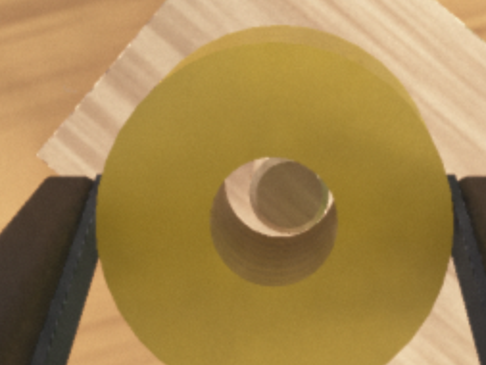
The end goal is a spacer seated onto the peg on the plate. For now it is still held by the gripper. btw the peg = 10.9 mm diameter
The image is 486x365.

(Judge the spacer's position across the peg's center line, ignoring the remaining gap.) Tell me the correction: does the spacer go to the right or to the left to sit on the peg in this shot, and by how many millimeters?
To the right, 1.1 millimeters
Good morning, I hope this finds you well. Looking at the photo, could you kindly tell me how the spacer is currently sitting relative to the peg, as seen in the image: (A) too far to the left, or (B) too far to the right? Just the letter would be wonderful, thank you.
A
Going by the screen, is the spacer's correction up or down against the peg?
The correction is down on the screen.
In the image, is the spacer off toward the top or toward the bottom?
Top
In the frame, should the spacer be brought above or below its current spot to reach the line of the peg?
Below
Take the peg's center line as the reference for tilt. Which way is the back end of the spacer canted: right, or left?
It's canted left.
